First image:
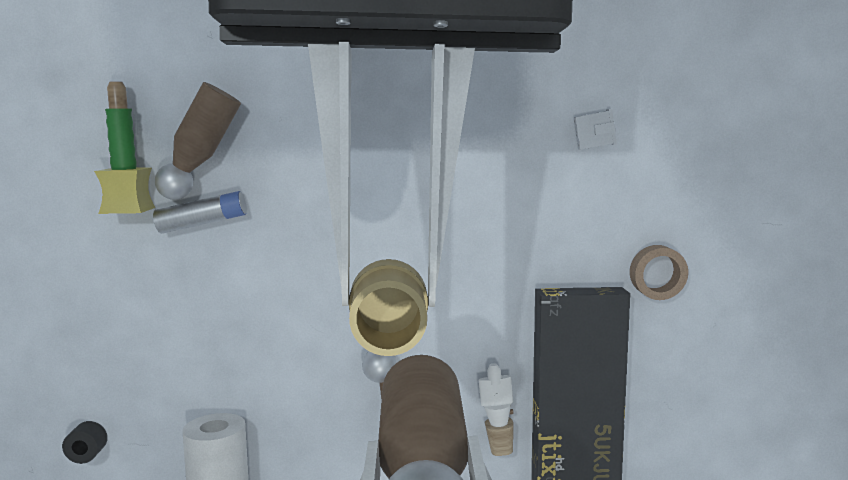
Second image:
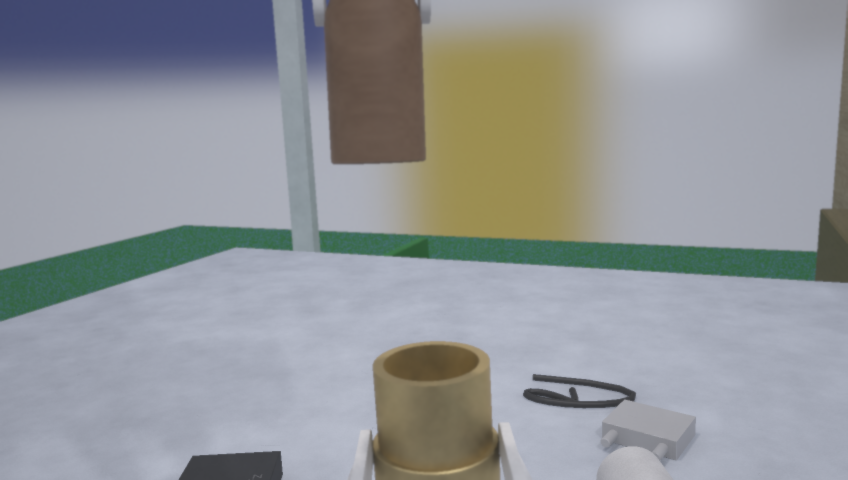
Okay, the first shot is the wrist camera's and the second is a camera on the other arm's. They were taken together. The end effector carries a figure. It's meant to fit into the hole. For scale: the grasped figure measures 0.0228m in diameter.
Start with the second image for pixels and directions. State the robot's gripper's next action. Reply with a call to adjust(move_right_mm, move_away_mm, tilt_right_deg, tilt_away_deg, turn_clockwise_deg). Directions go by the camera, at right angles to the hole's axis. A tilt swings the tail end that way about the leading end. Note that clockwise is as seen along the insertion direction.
adjust(9.6, -7.5, -2, -3, 0)
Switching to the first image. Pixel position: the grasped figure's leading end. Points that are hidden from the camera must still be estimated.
(420, 389)
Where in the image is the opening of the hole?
(388, 318)
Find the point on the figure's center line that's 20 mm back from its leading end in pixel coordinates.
(422, 423)
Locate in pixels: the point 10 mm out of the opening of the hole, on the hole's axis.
(388, 327)
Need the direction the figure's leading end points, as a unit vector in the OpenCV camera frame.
[-0.01, -0.23, 0.97]
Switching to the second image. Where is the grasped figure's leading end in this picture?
(378, 162)
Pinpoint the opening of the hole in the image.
(431, 361)
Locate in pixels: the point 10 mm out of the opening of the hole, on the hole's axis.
(428, 322)
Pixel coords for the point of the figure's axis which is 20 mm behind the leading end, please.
(375, 77)
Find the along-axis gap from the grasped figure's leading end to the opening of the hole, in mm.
48.5
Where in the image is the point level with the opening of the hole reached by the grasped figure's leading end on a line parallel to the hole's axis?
(391, 353)
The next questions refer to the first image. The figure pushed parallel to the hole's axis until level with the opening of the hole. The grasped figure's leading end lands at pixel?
(414, 337)
